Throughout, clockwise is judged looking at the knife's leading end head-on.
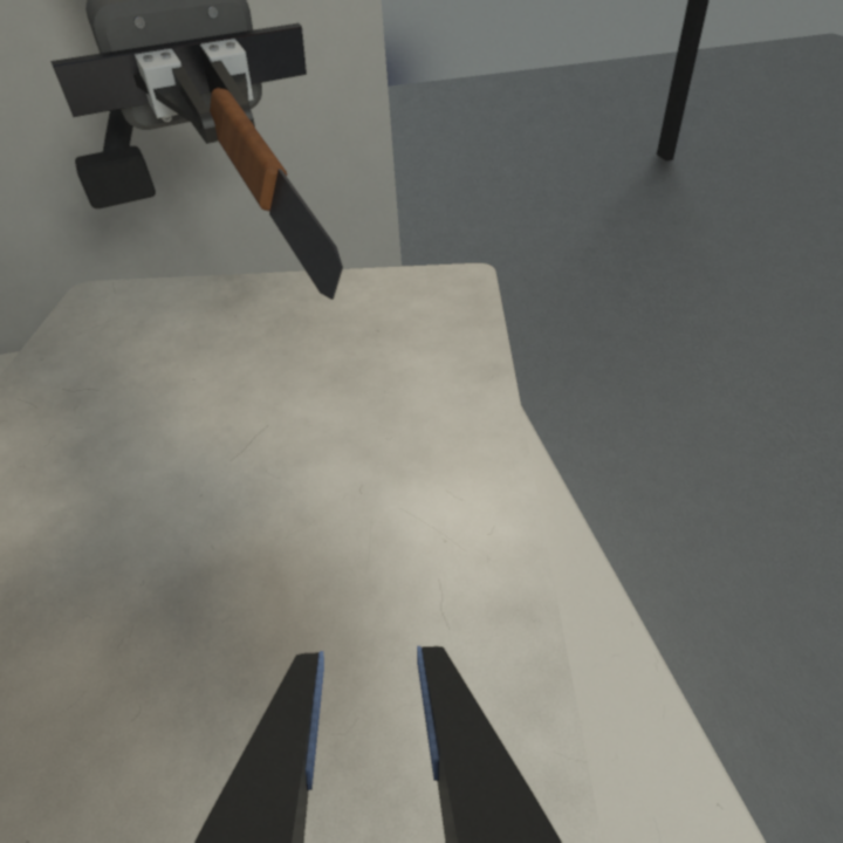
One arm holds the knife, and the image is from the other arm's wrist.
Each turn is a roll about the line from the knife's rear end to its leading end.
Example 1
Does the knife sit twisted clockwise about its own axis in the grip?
yes

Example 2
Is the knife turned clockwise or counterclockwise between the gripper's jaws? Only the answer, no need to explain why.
clockwise
